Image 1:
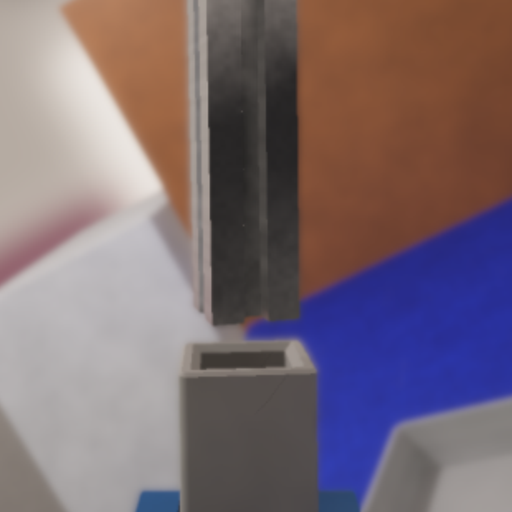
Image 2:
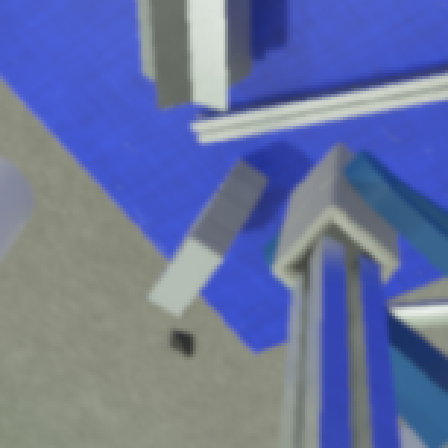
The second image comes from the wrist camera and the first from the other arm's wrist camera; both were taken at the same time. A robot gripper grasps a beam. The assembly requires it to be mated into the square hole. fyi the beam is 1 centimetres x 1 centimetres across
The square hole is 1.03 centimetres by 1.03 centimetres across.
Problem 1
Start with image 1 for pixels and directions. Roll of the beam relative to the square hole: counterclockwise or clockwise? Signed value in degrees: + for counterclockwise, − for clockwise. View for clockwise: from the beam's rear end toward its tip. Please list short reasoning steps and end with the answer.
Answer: Across its tip, its midline runs from [201, 316] to [285, 309]
Matched to the square hole, that would run from [200, 314] to [287, 312]
So it's rolled about 13° counterclockwise
So: 13
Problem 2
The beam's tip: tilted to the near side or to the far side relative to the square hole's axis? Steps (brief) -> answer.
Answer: Tip at [244, 313]
30 mm back along its center line: [240, 49]
If it were straight, that would be at [240, 50]
The difference has a component of 1.9 px to the near side
At about 1.53 px/mm, that's 1.9 / 1.53 = 1.2 mm
Its rear end leans asin(1.2 / 30) = 2° that way, so its tip points to the far side
So: Far side
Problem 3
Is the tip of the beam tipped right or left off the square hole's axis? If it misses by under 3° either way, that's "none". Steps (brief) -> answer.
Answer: Tip at [244, 313]
30 mm back along its center line: [240, 49]
If it were straight, that would be at [240, 50]
The difference has a component of 0.1 px left
At about 8.86 px/mm, that's 0.1 / 8.86 = 0.0 mm
Its rear end leans asin(0.0 / 30) = 0° that way
So: none
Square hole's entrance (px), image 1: [245, 354]
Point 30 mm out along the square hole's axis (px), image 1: [241, 93]
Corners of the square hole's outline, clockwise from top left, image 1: [200, 345], [284, 343], [294, 364], [199, 367]
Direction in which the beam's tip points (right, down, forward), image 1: [0.01, 1.00, 0.07]
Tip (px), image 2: [335, 276]
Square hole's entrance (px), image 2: [336, 267]
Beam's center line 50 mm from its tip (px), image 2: [337, 416]
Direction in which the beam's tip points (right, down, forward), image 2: [0.00, -0.28, 0.96]
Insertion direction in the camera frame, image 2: [0.03, -0.25, 0.97]
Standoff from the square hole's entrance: 4.8 mm
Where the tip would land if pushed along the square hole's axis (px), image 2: [336, 267]
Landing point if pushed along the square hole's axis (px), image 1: [244, 354]
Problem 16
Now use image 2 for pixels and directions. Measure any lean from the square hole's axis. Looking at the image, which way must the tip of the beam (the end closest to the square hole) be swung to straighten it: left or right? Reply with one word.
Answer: right
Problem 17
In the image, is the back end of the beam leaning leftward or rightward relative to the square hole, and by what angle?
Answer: Rightward, 2°
